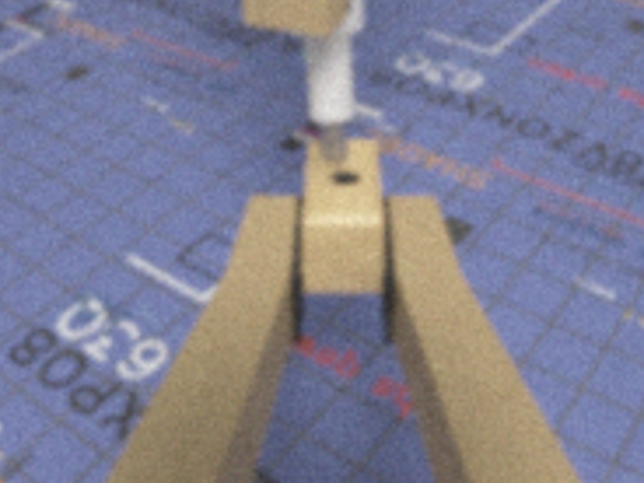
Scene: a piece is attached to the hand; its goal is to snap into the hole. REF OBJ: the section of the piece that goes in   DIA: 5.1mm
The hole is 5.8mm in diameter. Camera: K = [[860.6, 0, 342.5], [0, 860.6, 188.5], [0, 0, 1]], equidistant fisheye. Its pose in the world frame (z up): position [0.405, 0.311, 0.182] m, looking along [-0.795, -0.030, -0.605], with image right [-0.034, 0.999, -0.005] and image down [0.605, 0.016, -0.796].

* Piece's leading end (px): (335,158)
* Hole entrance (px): (345,178)
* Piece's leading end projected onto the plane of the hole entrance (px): (335,176)

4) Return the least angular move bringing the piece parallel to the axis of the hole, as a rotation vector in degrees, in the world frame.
[-3, 3, -1]

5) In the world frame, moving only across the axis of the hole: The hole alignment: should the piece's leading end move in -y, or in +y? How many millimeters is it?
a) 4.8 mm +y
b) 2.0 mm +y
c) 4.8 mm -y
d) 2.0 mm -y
b

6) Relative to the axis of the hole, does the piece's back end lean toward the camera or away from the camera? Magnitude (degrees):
Away, 3°

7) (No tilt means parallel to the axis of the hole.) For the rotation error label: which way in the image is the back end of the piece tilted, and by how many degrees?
Left, 3°

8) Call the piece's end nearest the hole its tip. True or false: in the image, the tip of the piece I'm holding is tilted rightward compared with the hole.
True
